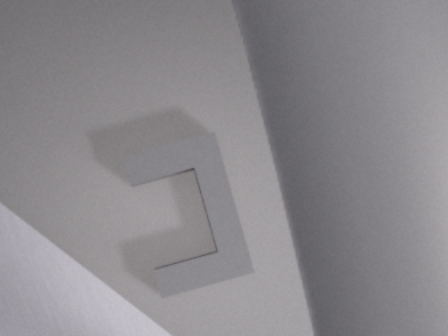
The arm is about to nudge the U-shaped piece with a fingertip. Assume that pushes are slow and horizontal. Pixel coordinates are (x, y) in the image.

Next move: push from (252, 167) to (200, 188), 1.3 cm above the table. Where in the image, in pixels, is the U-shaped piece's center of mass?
(197, 212)

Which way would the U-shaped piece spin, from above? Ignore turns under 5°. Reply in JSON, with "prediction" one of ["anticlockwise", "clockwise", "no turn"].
{"prediction": "anticlockwise"}
